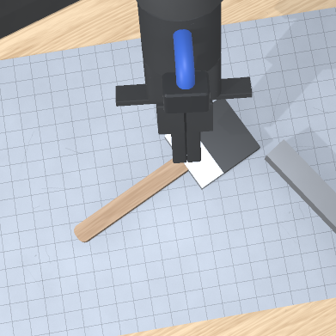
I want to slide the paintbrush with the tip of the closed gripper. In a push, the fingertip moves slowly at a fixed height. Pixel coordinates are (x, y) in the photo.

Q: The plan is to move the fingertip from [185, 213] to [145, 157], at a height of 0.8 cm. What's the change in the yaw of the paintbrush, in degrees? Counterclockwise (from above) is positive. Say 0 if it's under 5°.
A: -34
